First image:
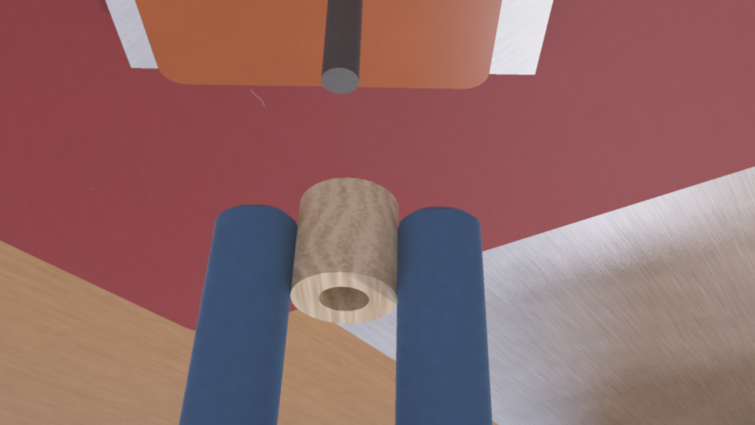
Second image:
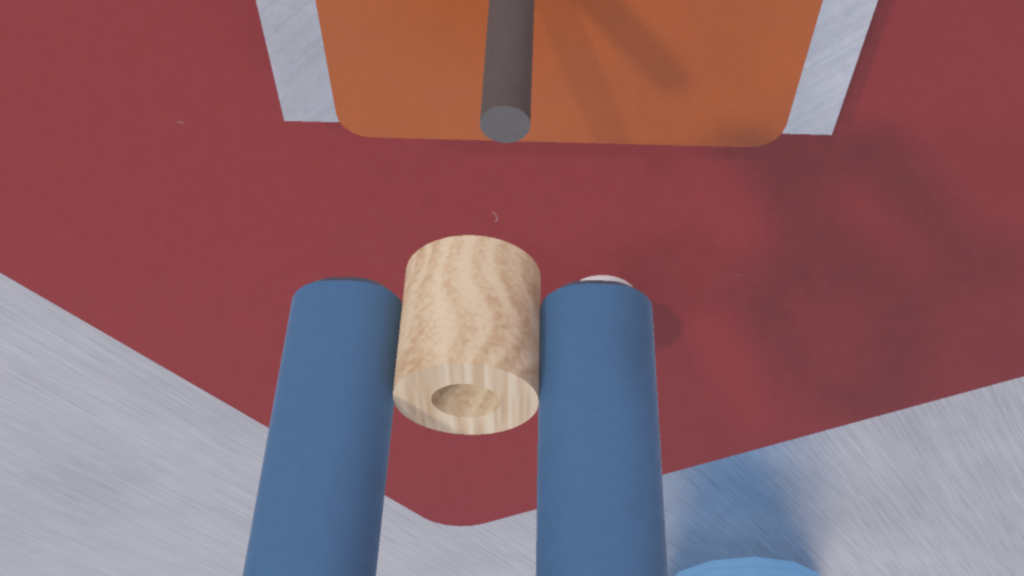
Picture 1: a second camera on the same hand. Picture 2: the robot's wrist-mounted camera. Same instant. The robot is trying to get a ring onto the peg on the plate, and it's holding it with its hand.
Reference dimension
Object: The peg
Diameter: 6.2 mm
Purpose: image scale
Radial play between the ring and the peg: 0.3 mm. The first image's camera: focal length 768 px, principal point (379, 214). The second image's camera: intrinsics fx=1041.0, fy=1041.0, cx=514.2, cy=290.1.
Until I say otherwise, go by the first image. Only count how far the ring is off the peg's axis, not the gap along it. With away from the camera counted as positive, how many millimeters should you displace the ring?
-0.6 mm
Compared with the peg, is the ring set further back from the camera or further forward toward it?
Further back
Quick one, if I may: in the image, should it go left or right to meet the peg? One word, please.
left
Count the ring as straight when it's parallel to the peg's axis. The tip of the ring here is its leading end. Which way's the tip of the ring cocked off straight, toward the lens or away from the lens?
Away
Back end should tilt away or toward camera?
away
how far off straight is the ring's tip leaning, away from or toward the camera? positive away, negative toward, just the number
+2°
